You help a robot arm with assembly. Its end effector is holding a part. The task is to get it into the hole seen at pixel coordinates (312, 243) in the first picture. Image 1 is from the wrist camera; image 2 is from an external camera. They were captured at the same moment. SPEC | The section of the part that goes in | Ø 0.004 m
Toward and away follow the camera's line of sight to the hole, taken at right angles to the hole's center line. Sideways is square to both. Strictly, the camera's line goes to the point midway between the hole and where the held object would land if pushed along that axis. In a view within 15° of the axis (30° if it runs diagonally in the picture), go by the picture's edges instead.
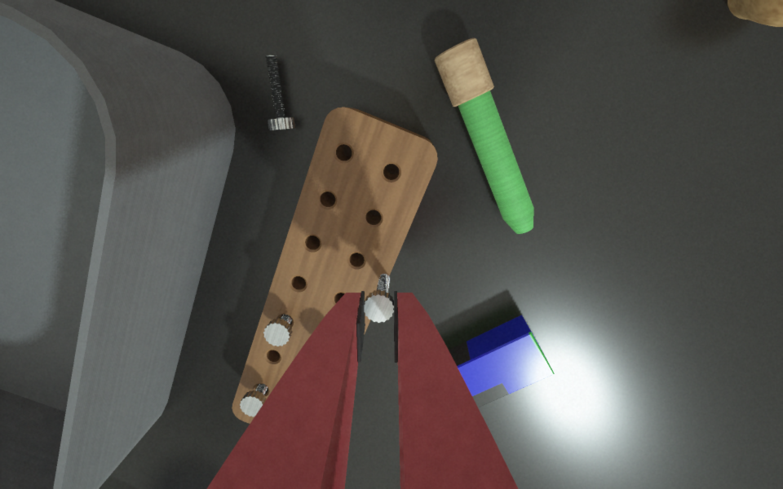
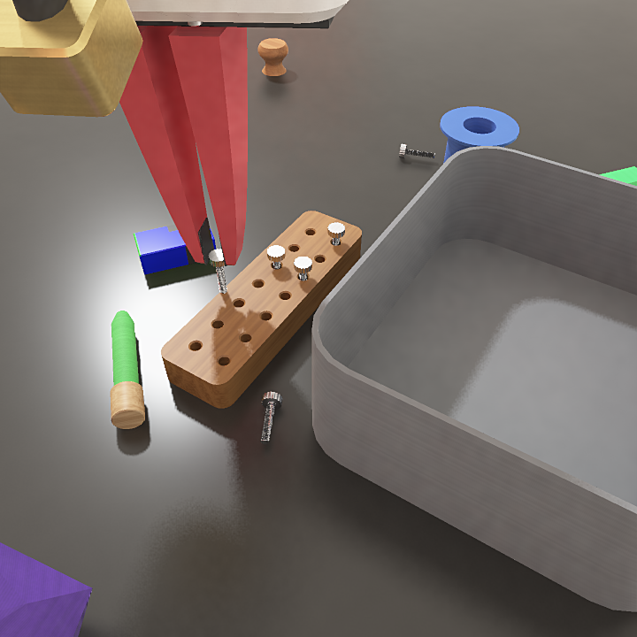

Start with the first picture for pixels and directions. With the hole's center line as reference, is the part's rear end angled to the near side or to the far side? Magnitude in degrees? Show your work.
If it were straight, the part would be seen about 23° from end-on
It's seen about 23° from end-on
Its rear end leans 23 - 23 = 0°
Final answer: 0 degrees
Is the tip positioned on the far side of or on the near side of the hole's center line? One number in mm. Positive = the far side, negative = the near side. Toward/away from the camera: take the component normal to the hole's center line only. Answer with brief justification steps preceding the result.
The first picture: tip at (384, 278), hole at (312, 243)
The second picture: tip at (223, 291), hole at (266, 315)
Let g be the gap along the axis, d the offset away from the first picture's camera, and s the offset to the right in the first picture
s ≈ 29.2 mm
In the first picture it looks -6.2 mm out along the axis: 0.38 g + 0.89 d - 0.23 s = -6.2
In the second picture it looks 14.5 mm out along the axis: 0.7 g + 0.53 d + 0.48 s = 14.5
Solving: g = 0.4 mm, d = 0.4 mm
Final answer: 0.4
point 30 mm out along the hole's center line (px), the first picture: (287, 274)
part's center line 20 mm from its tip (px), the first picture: (379, 302)
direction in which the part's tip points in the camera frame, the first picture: [0.06, -0.30, 0.95]
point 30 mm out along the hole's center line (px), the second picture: (262, 271)
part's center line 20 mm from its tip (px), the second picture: (219, 262)
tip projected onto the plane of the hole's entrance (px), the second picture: (223, 291)
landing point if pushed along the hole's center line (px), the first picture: (384, 278)
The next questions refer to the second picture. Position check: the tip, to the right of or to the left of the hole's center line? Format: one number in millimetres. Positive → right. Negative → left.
-20.2
